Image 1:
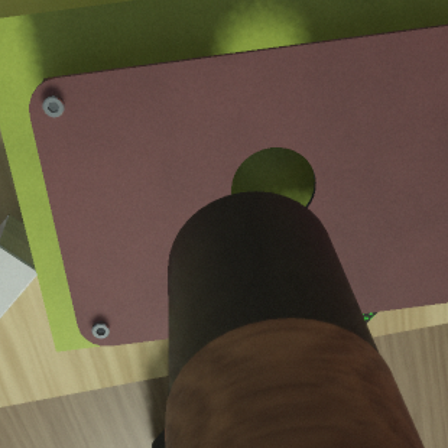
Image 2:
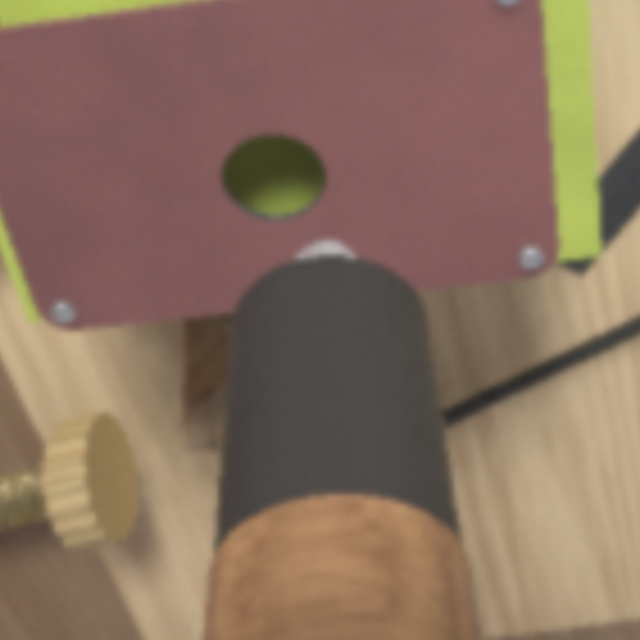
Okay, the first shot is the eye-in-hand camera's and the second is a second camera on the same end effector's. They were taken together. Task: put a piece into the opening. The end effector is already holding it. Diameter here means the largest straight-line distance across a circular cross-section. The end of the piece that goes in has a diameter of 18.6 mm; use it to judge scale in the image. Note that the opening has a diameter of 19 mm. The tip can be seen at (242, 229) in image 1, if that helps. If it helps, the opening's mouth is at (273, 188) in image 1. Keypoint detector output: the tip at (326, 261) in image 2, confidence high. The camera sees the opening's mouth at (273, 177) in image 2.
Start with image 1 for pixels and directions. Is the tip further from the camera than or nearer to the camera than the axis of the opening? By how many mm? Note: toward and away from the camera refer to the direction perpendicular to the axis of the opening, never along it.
Nearer, 3.9 mm
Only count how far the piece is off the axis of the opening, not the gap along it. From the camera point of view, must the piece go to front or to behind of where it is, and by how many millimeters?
To behind, 3.9 mm
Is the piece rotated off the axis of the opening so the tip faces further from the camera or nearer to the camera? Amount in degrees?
Further, 1°
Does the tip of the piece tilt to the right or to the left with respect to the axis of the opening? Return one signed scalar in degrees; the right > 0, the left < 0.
2
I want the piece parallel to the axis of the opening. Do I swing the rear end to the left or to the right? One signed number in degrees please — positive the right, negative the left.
2
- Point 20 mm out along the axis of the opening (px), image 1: (289, 227)
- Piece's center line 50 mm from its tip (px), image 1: (275, 387)
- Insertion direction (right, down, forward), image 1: [-0.05, -0.49, 0.87]
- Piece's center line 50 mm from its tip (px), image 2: (337, 537)
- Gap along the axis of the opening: 22.0 mm
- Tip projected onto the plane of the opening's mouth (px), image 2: (327, 179)
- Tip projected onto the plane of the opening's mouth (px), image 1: (230, 185)
